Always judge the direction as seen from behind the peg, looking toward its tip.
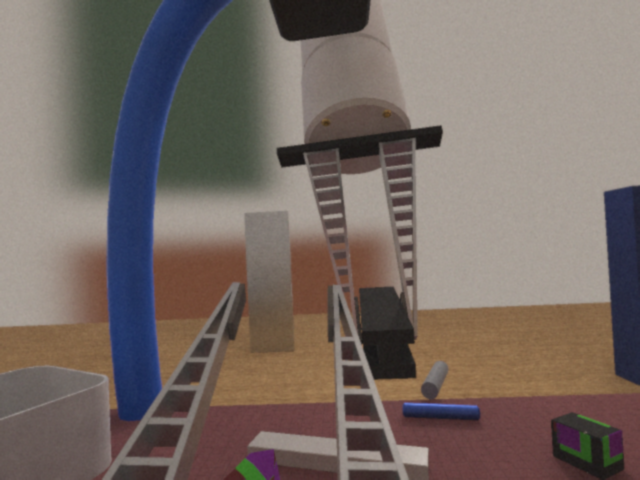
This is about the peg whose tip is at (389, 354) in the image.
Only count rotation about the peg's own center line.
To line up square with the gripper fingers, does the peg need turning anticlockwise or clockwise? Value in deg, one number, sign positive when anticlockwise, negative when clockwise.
-2.7

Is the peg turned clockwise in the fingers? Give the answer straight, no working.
No
